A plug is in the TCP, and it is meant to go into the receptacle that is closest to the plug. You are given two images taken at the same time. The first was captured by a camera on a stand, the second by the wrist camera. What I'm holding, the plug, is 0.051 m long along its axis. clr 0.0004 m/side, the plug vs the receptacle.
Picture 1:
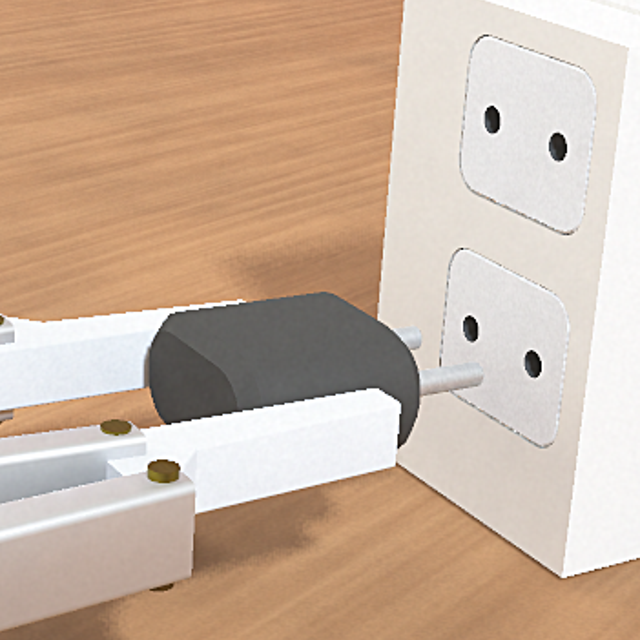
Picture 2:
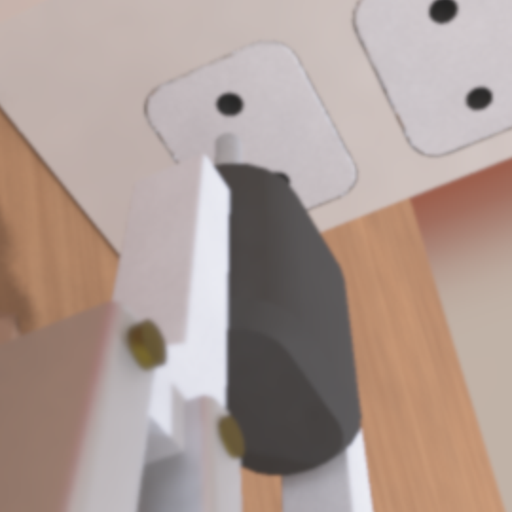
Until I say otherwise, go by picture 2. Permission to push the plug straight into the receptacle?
Yes. It's lined up and straight, so push it straight in.
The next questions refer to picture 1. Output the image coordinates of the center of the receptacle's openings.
(501, 346)
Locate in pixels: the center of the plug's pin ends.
(446, 354)
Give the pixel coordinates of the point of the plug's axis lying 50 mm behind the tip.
(198, 396)
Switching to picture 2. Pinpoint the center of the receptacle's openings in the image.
(254, 144)
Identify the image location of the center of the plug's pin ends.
(254, 182)
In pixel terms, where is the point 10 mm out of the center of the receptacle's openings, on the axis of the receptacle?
(255, 177)
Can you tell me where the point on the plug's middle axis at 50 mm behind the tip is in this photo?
(258, 401)
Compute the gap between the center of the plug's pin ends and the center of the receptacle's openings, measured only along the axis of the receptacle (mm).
12.0 mm
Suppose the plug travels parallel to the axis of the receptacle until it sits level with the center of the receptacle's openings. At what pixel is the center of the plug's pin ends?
(253, 143)
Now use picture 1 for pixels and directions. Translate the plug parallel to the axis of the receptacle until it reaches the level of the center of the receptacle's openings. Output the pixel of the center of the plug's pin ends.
(500, 345)
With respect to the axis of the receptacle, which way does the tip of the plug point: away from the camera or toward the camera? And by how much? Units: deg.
0.0 degrees
